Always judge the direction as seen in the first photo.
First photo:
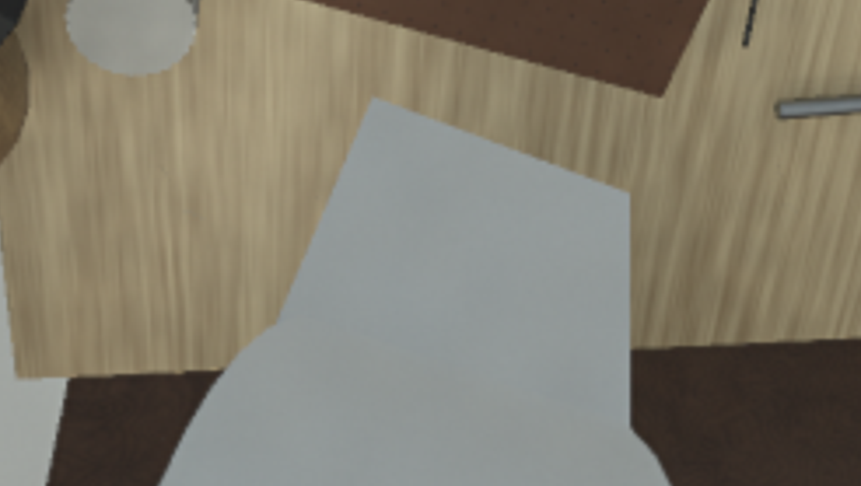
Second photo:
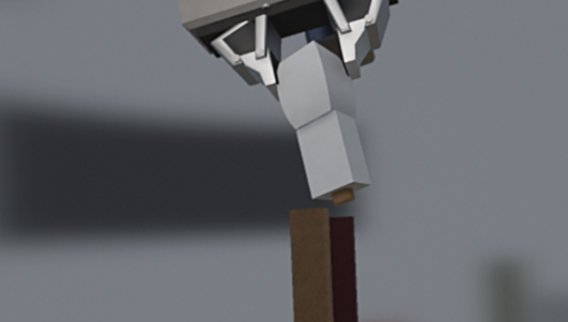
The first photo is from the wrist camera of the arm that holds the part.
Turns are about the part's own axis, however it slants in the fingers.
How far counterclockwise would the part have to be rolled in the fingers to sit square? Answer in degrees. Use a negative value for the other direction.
24
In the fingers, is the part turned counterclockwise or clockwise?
Clockwise
